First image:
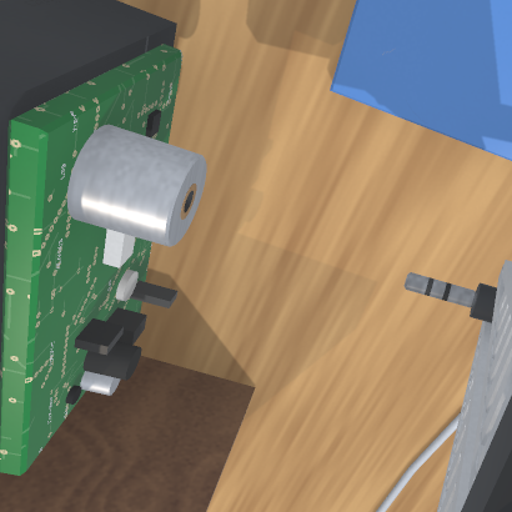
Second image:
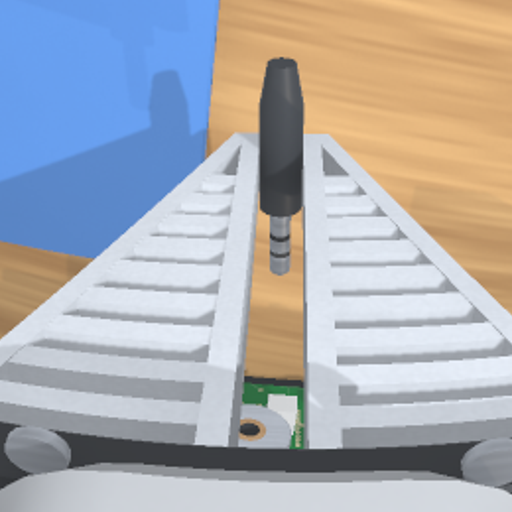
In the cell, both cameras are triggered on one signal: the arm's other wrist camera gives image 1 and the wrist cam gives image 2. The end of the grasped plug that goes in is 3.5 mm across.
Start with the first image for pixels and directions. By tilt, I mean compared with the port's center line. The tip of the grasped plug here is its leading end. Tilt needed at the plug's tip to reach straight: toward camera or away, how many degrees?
Toward, 8°
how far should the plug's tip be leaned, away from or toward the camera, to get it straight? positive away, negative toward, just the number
-8°
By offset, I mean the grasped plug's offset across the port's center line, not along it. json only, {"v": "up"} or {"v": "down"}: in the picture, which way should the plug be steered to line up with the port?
{"v": "up"}
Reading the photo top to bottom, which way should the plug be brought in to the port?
Toward the top
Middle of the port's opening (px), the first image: (188, 201)
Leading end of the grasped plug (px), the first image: (405, 280)
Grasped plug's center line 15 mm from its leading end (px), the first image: (479, 301)
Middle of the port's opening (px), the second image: (249, 429)
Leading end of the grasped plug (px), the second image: (279, 271)
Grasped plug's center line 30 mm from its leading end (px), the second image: (281, 121)
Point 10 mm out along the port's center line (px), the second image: (253, 394)
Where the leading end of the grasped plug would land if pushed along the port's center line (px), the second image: (258, 433)
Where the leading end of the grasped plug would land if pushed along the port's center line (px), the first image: (184, 212)
